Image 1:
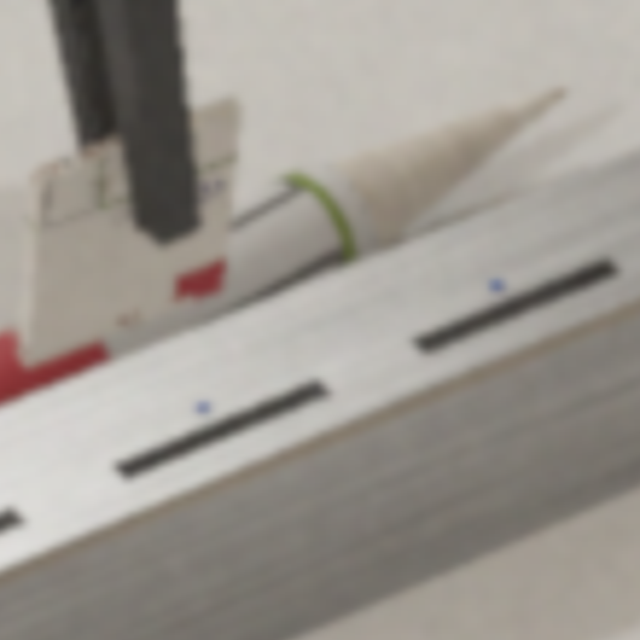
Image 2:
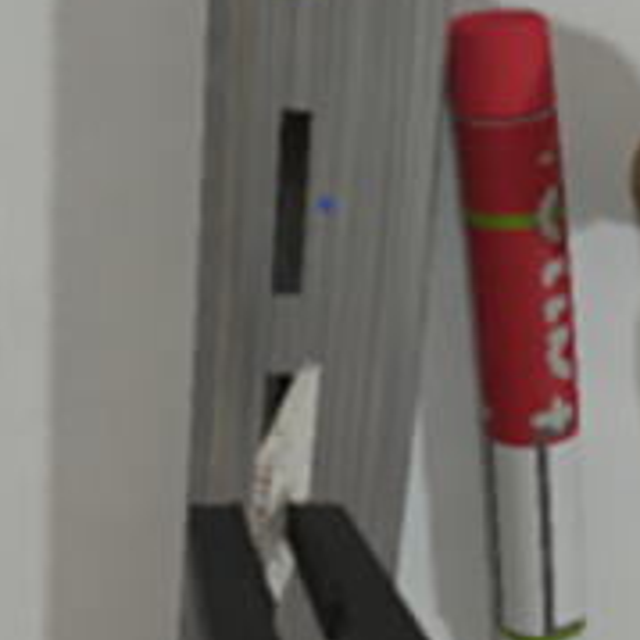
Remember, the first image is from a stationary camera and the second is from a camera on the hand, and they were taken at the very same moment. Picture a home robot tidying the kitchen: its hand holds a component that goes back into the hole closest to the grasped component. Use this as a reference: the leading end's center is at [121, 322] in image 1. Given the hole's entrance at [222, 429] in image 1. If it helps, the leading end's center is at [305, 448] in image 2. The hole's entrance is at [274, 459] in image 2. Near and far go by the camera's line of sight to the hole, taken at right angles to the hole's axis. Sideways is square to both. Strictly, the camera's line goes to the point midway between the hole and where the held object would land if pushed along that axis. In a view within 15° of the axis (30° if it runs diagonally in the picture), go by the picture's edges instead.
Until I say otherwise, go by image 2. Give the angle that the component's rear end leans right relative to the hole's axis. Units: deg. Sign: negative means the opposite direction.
-19

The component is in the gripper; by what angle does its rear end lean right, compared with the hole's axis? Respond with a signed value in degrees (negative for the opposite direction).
-19

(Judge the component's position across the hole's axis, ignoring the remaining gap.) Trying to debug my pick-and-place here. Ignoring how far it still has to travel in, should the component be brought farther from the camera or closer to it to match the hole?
Farther

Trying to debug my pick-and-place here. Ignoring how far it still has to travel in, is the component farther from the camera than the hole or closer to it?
Closer

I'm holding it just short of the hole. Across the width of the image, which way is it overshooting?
To the right.

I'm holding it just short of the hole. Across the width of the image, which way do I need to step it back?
To the left.
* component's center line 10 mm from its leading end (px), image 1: [126, 266]
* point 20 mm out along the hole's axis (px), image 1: [200, 282]
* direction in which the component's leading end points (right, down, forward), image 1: [-0.18, 0.71, 0.68]
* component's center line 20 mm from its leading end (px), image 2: [277, 512]
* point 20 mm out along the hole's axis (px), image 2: [300, 518]
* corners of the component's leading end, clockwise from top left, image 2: [304, 362], [319, 364], [305, 530], [290, 527]
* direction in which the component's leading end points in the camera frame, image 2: [0.34, -0.42, 0.84]
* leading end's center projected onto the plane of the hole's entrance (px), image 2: [279, 396]
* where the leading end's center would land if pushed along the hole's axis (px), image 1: [144, 461]
